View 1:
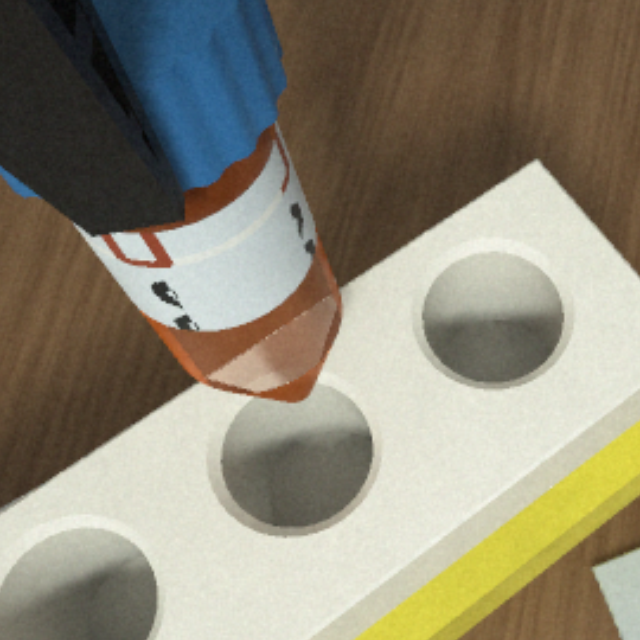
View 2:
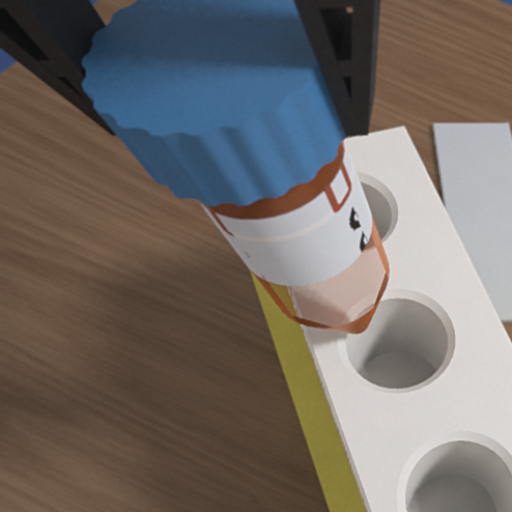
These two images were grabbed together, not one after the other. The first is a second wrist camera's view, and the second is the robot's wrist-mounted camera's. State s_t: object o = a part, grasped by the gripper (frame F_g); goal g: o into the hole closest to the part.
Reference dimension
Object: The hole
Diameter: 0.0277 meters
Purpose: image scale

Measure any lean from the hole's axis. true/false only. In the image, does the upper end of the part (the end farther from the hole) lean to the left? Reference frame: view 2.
true
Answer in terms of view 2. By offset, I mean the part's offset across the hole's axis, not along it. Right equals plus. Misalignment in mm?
-10.3 mm
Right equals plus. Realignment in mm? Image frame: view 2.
10.3 mm
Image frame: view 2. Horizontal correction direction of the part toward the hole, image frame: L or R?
R
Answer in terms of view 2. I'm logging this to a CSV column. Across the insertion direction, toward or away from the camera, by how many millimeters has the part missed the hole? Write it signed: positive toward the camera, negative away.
-4.2
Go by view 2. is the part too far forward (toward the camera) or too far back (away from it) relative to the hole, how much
too far back, 4.2 mm
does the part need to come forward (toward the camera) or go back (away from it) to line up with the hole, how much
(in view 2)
forward, 4.2 mm
